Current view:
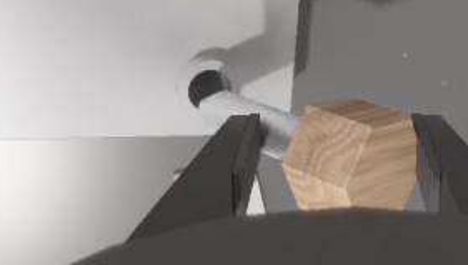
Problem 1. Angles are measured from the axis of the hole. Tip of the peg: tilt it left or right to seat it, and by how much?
Right by 28°
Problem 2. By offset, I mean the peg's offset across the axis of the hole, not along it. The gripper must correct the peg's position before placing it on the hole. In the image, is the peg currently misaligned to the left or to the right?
To the left
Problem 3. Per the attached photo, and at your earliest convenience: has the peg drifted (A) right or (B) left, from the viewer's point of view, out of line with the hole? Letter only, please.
B
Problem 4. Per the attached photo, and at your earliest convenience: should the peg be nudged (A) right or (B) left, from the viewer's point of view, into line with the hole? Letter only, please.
A
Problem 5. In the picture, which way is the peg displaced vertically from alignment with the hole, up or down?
Down
